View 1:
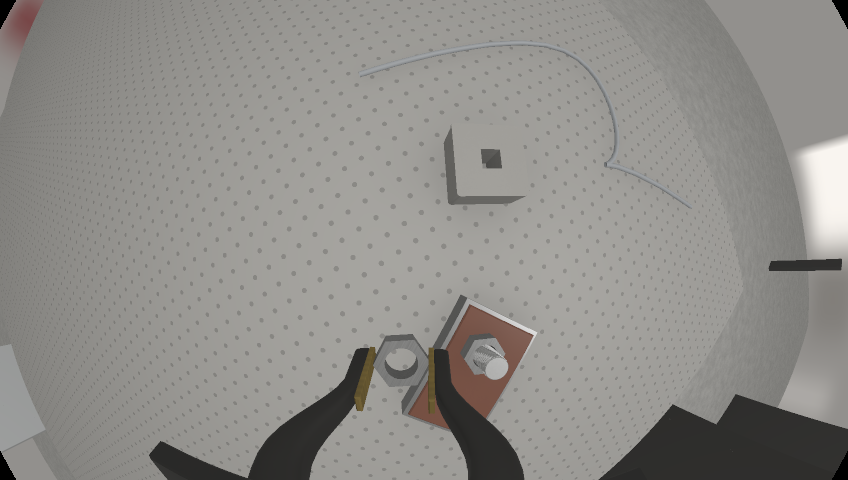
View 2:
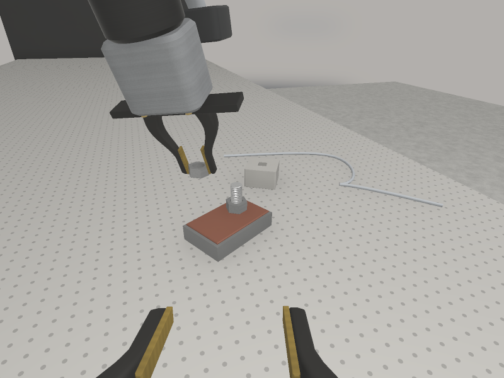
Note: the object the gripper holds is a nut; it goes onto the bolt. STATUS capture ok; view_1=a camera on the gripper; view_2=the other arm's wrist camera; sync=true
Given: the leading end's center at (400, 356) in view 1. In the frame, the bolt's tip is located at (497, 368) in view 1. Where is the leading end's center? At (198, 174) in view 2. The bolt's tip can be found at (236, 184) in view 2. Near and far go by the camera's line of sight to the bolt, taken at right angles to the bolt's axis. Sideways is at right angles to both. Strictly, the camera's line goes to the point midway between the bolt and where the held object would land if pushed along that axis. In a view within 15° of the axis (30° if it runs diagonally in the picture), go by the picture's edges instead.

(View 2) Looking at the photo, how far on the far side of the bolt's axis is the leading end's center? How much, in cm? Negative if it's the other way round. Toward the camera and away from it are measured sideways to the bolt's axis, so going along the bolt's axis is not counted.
2.01
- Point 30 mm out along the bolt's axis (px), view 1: (530, 403)
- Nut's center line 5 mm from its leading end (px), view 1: (401, 360)
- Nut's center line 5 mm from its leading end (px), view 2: (198, 169)
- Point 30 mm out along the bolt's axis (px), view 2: (235, 150)
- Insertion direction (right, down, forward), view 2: [-0.01, 0.88, 0.48]
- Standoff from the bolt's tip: 0.11 cm
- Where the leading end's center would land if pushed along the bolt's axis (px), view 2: (199, 175)
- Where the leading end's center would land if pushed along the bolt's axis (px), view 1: (400, 355)
